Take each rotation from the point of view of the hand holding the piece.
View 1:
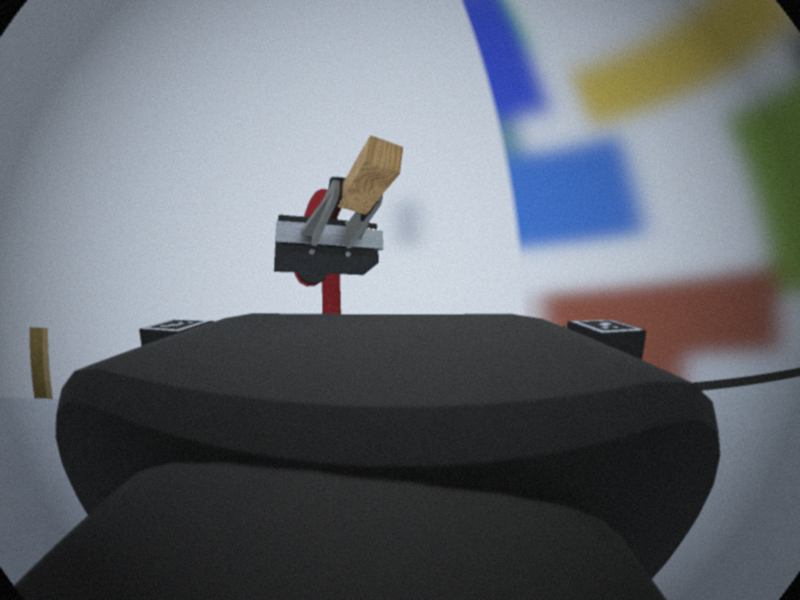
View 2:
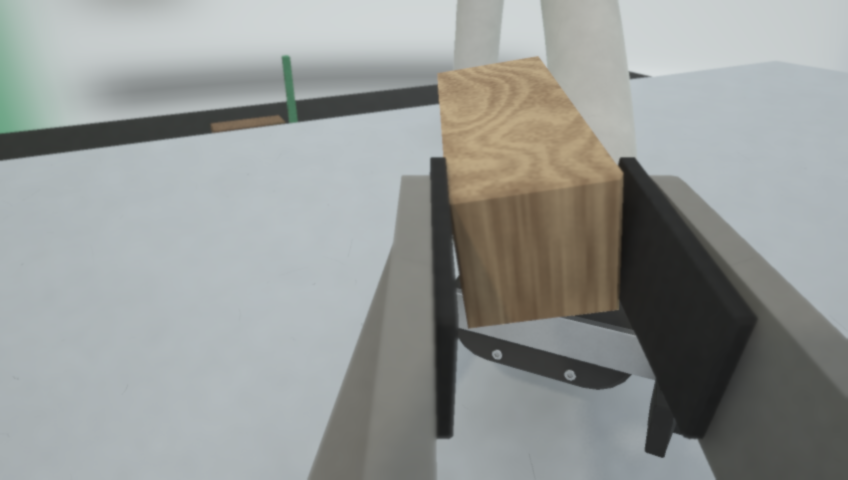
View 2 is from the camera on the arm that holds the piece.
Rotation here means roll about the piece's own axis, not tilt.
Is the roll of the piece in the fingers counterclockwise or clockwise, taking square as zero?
Counterclockwise
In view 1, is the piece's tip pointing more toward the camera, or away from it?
Toward
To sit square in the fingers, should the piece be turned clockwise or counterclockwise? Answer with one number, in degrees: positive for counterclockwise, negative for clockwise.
-10
